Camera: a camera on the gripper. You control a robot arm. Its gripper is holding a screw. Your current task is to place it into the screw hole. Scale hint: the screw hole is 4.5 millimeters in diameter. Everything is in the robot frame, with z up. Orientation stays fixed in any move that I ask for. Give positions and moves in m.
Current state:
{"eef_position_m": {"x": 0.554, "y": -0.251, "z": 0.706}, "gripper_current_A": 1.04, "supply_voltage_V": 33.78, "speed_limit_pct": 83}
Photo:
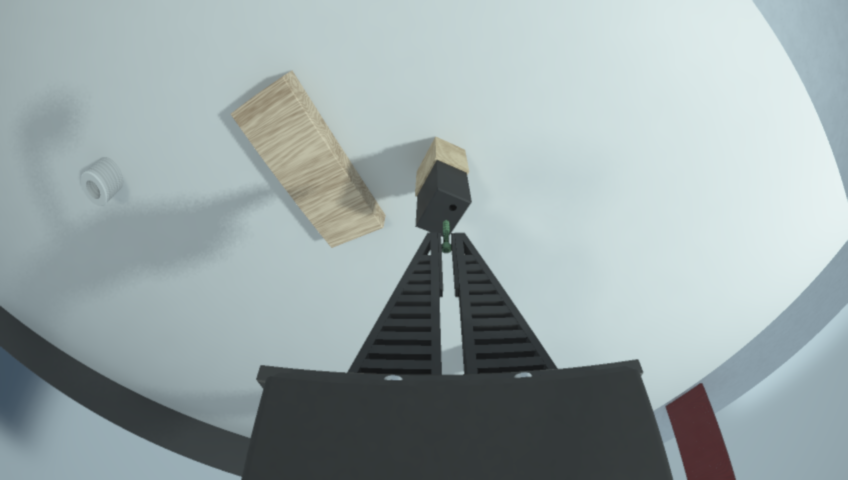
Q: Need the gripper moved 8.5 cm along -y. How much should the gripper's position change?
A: {"x": 0.000, "y": -0.085, "z": 0.000}
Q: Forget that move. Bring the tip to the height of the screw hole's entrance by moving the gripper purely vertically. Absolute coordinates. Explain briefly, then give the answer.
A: Now at {"x": 0.554, "y": -0.251, "z": 0.706}
Move by {"x": 0.000, "y": 0.000, "z": -0.025}
x: 0.554 + 0.000 = 0.554
y: -0.251 + 0.000 = -0.251
z: 0.706 - 0.025 = 0.681
=> {"x": 0.554, "y": -0.251, "z": 0.681}
